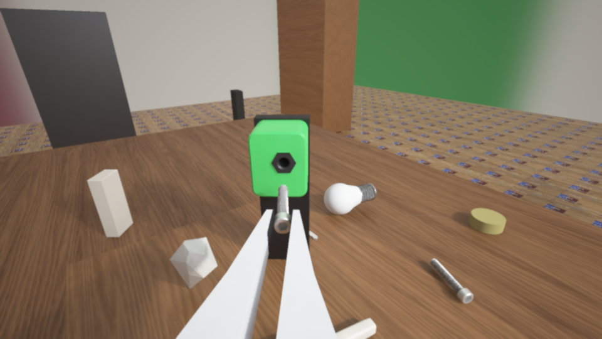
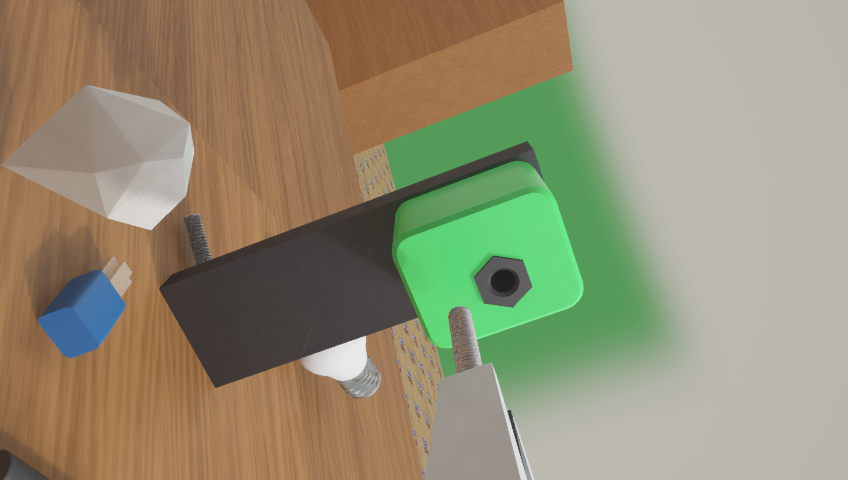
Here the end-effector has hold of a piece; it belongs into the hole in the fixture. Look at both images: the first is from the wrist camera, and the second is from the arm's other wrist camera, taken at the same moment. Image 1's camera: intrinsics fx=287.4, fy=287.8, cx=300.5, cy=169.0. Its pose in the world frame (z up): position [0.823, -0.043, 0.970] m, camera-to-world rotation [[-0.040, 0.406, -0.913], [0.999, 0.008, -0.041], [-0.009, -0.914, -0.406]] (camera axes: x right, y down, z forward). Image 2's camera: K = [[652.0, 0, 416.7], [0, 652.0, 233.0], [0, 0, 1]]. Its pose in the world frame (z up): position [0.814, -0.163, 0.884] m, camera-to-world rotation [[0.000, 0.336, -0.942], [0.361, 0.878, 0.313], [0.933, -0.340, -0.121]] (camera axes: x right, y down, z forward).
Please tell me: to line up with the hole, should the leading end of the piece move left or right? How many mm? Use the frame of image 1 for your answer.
4.1 mm left

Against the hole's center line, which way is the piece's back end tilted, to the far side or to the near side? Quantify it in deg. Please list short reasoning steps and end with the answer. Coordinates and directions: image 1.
Leading end at (283, 188)
50 mm back along its center line: (282, 225)
If it were straight, that would be at (275, 225)
The difference has a component of 1.5 px to the near side
At about 1.29 px/mm, that's 1.5 / 1.29 = 1.2 mm
Its back end leans asin(1.2 / 50) = 1° that way, so its leading end points to the far side
Answer: 1 deg to the near side

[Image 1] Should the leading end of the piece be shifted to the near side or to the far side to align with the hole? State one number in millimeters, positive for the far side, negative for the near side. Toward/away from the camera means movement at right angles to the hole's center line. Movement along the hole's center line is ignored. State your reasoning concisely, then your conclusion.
Image 1: leading end at (283, 188), hole at (283, 163)
Image 2: leading end at (459, 315), hole at (503, 282)
Let g be the gap along the axis, d the offset away from image 1's camera, and s the offset to the right in image 1
s ≈ 4.1 mm
In image 1 it looks 20.0 mm out along the axis: 0.4 g + 0.92 d - 0.02 s = 20.0
In image 2 it looks 6.2 mm out along the axis: 0.42 g - 0.16 d + 0.89 s = 6.2
Solving: g = 12.3 mm, d = 16.5 mm
Answer: -16.5

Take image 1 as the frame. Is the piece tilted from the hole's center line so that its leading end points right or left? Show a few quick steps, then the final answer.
Leading end at (283, 188)
50 mm back along its center line: (282, 225)
If it were straight, that would be at (275, 225)
The difference has a component of 7.0 px right
At about 1.55 px/mm, that's 7.0 / 1.55 = 4.5 mm
Its back end leans asin(4.5 / 50) = 5° that way, so its leading end points left
Answer: left
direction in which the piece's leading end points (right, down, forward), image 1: [-0.05, -0.40, 0.91]
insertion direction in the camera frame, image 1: [0.04, -0.41, 0.91]
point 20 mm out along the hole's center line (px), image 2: (511, 308)
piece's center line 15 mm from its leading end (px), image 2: (464, 340)
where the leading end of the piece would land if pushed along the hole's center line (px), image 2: (457, 299)
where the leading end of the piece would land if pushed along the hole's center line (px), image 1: (284, 182)
